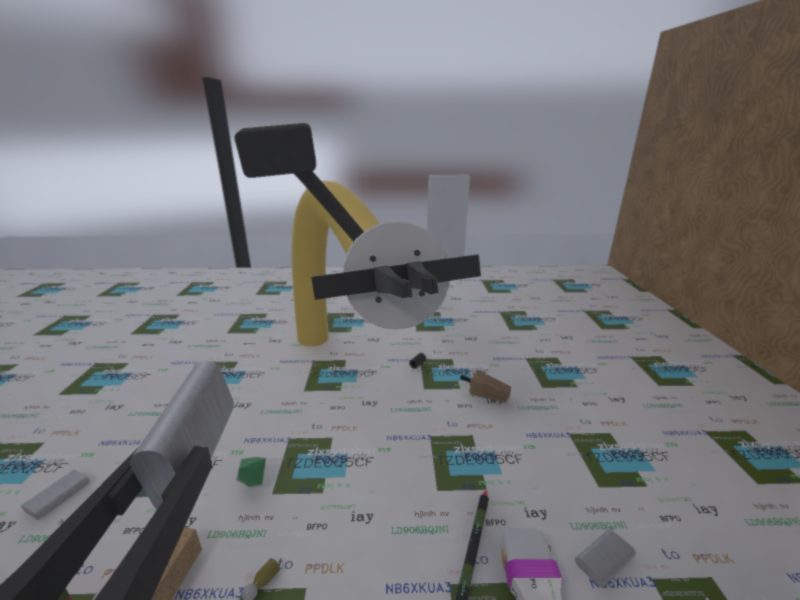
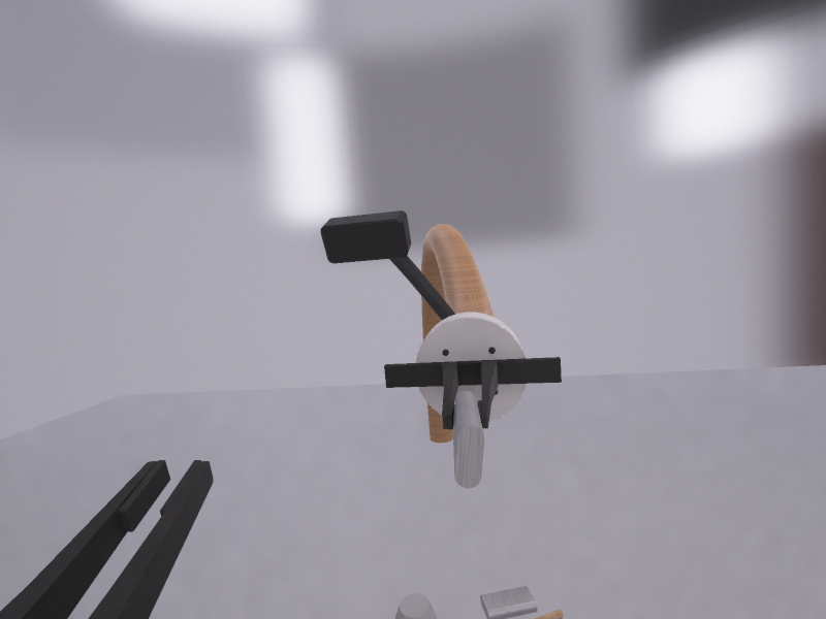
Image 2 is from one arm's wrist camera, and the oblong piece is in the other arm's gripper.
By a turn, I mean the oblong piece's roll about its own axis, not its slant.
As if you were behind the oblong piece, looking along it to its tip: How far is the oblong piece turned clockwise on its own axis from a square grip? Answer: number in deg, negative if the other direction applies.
-8
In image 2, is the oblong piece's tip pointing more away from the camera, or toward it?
Toward
